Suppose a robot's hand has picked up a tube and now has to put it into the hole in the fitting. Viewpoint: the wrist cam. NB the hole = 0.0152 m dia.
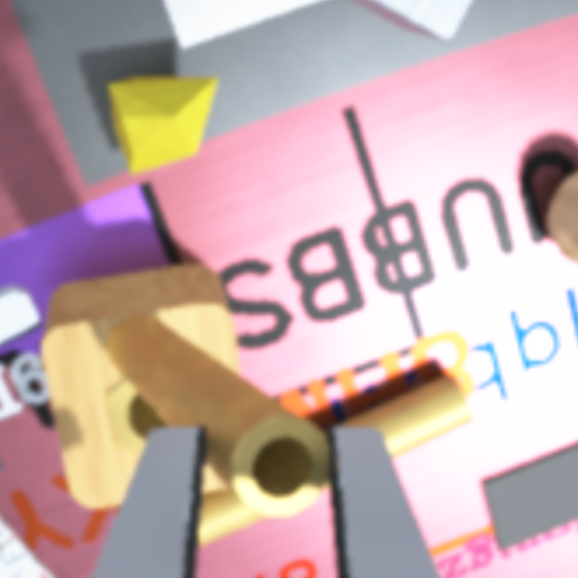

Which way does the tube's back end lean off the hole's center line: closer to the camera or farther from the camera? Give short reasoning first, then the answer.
Tip at [139, 345]
50 mm back along its center line: [198, 396]
If it were straight, that would be at [147, 450]
The difference has a component of 45.2 px closer to the camera
At about 5.17 px/mm, that's 45.2 / 5.17 = 8.7 mm
Its back end leans asin(8.7 / 50) = 10° that way, so its tip points farther from the camera
Final answer: Closer
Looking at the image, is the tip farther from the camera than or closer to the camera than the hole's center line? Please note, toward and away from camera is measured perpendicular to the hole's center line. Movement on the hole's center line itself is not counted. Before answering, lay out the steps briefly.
Tip at [139, 345], hole at [160, 413]
Gap along the axis ≈ 3.1 mm
Pushed straight in, it lands at [139, 340]
Its miss has a component of 74.9 px closer to the camera
Scale that way ≈ 4.08 px/mm
Offset = 74.9 / 4.08 = 18.4 mm
Final answer: Closer
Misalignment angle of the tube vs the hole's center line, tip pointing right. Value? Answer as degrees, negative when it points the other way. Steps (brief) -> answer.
Tip at [139, 345]
50 mm back along its center line: [198, 396]
If it were straight, that would be at [147, 450]
The difference has a component of 56.0 px right
At about 5.75 px/mm, that's 56.0 / 5.75 = 9.7 mm
Its back end leans asin(9.7 / 50) = 11° that way, so its tip points left
Final answer: -11
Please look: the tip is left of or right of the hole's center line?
Left
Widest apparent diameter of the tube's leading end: 65 px
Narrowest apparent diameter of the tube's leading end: 62 px
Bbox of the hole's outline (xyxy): [127, 383, 193, 443]
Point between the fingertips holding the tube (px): [266, 439]
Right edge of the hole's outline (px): [193, 410]
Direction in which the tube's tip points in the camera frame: [-0.32, -0.21, 0.92]
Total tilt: 15°
